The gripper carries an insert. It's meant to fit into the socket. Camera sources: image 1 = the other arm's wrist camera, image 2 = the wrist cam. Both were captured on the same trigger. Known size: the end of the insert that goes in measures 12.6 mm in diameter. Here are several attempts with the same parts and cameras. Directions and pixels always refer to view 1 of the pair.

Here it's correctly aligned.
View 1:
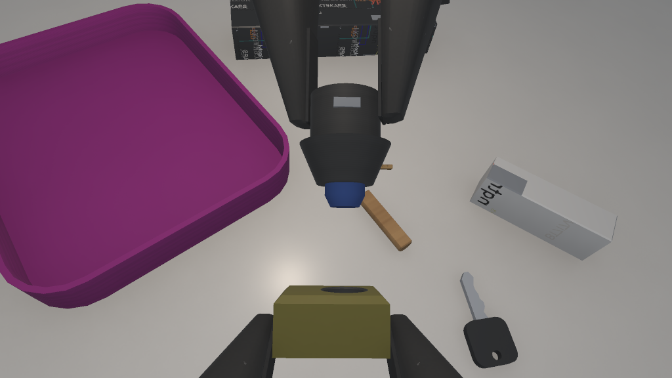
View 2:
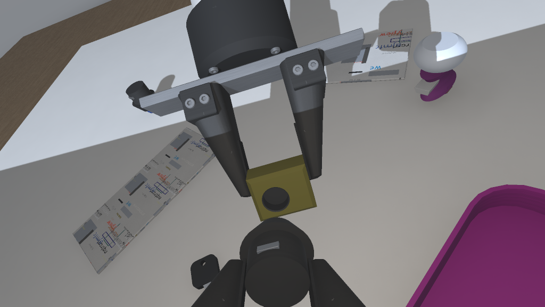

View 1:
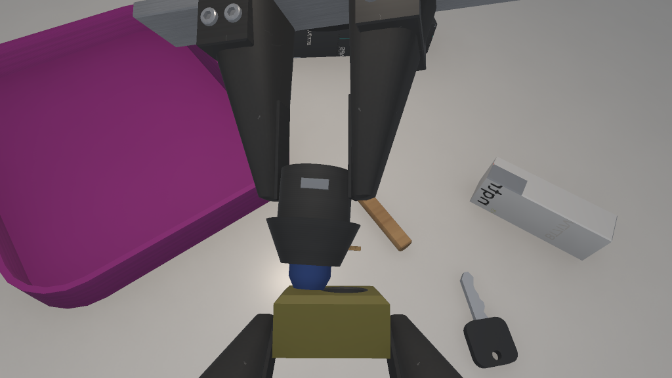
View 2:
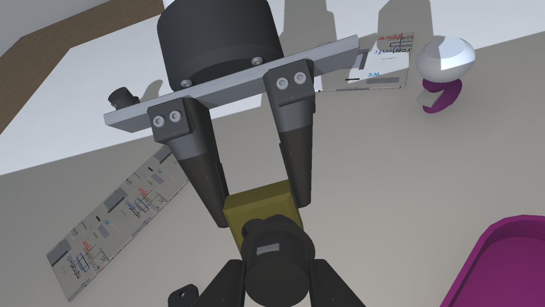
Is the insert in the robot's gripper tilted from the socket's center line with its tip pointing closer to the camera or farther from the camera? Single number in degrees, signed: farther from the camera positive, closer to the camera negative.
-3
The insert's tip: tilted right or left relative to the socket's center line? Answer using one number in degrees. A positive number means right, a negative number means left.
-3
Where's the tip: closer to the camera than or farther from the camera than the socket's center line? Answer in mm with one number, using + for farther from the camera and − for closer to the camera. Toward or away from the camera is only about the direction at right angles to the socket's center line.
-2.3
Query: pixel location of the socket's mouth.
[344, 289]
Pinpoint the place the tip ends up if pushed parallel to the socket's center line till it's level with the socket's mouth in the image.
[308, 290]

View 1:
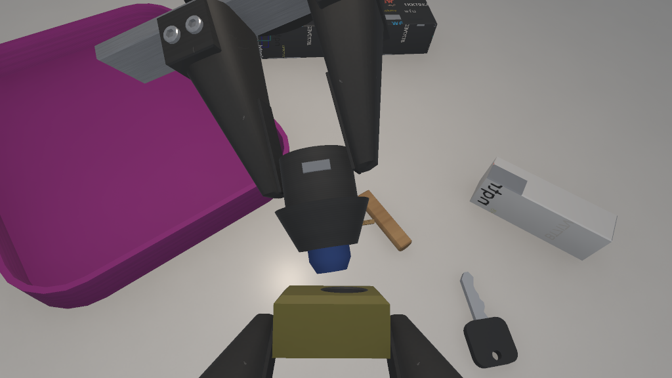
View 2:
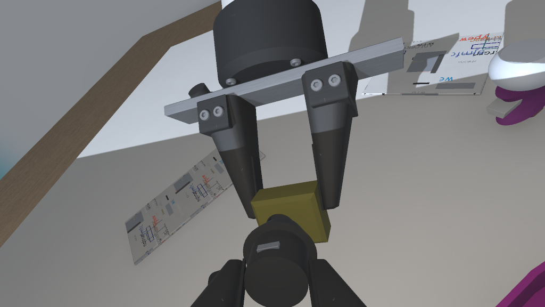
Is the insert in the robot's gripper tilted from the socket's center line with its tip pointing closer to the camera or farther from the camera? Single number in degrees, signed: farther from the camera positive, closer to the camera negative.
-2
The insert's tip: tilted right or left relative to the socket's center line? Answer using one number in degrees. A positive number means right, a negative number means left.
9
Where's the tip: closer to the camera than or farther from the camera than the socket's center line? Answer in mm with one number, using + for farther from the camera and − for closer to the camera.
-3.6
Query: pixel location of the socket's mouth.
[344, 289]
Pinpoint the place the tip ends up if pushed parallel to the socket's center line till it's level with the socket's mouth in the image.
[331, 291]

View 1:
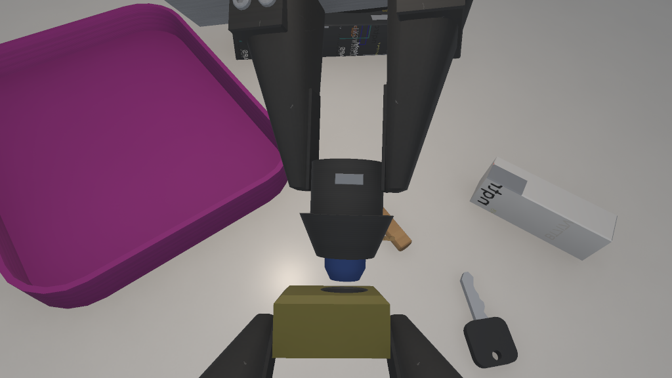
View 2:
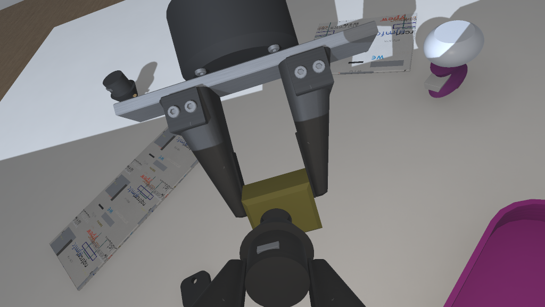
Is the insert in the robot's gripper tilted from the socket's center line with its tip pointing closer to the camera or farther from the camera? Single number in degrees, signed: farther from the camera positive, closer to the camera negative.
4
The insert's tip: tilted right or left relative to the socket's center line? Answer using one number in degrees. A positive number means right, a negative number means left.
-1
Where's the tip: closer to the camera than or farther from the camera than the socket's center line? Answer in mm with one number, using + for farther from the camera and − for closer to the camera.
0.1
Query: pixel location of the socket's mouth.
[344, 289]
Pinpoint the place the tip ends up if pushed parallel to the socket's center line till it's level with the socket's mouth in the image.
[344, 289]

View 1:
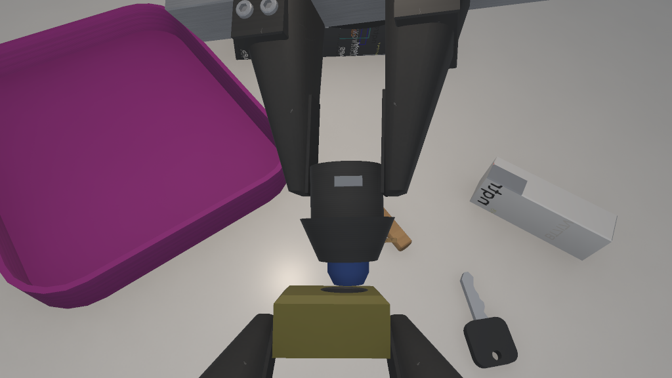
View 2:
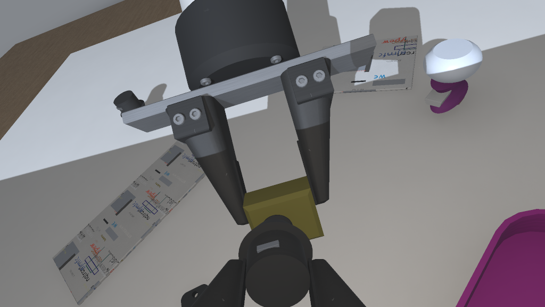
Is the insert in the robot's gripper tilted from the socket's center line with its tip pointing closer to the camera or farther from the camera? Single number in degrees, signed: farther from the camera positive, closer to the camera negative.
1
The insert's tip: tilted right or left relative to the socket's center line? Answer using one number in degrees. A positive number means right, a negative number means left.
2
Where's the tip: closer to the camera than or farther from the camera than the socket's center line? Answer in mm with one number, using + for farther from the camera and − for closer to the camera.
-1.5
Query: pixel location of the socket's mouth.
[344, 289]
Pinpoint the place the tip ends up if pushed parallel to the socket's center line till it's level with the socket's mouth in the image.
[348, 290]
